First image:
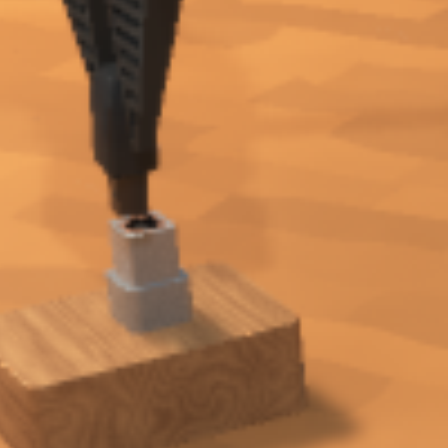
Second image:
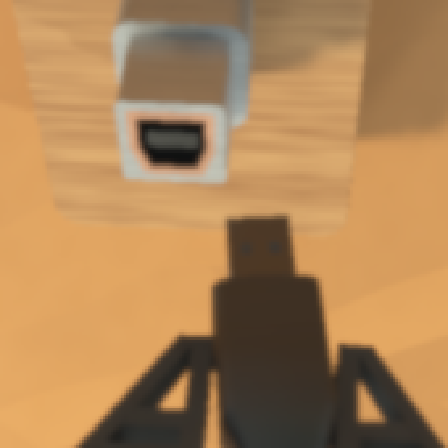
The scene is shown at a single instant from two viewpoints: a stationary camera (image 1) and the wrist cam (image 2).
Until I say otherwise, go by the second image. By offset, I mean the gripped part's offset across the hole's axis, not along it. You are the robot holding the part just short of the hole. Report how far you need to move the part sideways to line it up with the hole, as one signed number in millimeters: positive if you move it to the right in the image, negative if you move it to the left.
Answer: -11.9 mm
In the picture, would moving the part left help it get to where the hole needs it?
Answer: Yes
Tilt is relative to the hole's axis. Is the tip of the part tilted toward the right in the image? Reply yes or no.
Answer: no
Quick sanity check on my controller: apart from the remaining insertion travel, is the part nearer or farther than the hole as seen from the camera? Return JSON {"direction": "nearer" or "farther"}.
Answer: {"direction": "farther"}
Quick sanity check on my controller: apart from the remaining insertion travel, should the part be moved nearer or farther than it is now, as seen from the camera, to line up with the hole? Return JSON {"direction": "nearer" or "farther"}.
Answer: {"direction": "nearer"}
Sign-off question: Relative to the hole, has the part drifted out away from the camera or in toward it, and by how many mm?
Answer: Out away from the camera, 5.7 mm
